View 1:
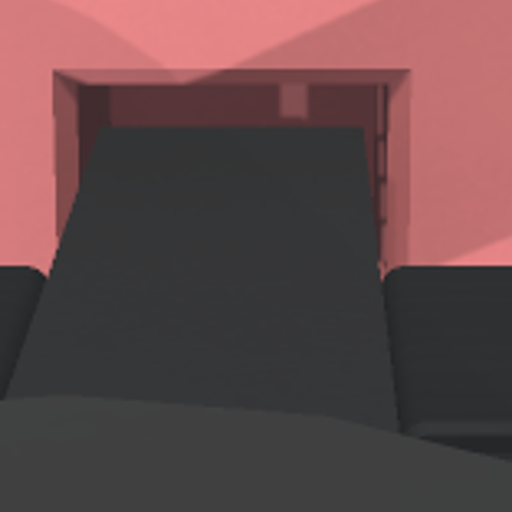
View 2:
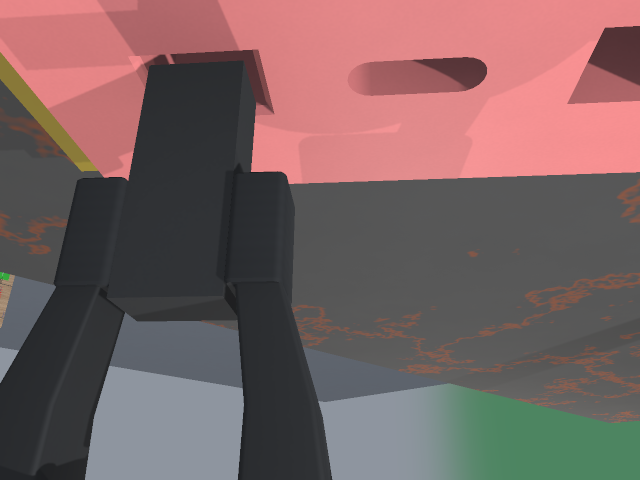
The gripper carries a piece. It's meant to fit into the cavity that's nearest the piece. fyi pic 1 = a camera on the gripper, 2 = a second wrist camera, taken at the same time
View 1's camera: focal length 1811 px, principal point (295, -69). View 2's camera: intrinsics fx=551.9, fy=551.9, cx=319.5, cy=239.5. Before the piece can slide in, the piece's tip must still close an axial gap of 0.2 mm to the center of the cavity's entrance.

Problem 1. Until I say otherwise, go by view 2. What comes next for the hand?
It's lined up and straight, so slide it straight in.
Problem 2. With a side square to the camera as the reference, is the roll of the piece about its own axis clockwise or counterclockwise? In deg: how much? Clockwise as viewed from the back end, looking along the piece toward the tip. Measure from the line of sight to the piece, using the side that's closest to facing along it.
Counterclockwise, 20°
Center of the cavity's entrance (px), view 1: (232, 200)
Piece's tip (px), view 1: (232, 212)
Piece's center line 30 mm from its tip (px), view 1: (215, 379)
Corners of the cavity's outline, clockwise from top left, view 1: (74, 89), (389, 89), (387, 308), (79, 308)
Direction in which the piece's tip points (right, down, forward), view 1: [0.00, -0.20, 0.98]
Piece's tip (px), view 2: (205, 85)
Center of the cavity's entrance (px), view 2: (206, 87)
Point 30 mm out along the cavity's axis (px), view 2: (191, 202)
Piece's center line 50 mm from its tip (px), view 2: (178, 294)
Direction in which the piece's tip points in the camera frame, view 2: [0.01, -0.90, 0.43]
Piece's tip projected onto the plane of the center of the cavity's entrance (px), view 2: (205, 84)
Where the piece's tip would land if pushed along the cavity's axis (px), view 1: (232, 212)
